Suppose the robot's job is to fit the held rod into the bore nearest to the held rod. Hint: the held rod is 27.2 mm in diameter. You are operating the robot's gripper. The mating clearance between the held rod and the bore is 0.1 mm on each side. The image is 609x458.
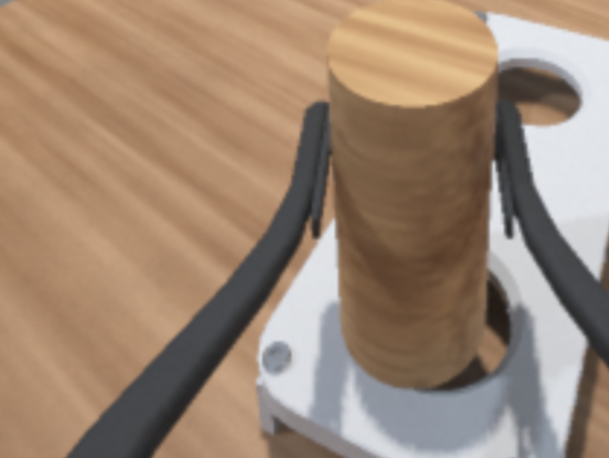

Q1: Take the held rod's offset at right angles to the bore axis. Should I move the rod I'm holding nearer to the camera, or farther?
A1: I should move it farther.
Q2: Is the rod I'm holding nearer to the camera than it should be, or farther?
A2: It's nearer than it should be.
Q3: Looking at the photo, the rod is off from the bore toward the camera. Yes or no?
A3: Yes
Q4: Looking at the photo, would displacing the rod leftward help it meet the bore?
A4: No
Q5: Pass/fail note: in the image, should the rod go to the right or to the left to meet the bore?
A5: To the right
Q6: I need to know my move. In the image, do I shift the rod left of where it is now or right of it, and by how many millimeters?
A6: Right of it, 5.2 mm
